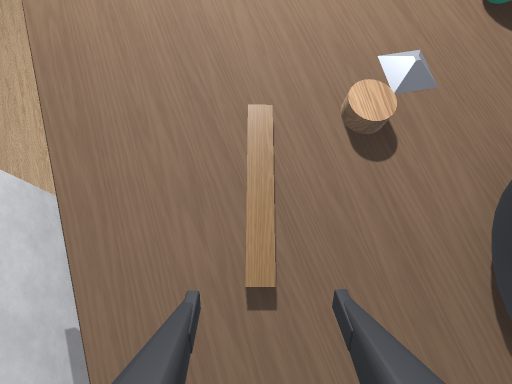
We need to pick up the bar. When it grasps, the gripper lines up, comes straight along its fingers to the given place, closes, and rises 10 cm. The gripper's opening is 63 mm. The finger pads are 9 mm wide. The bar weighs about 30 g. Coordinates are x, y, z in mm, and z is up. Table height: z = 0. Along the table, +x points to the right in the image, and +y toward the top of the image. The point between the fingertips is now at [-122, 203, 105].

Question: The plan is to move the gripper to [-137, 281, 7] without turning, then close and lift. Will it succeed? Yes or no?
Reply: Yes
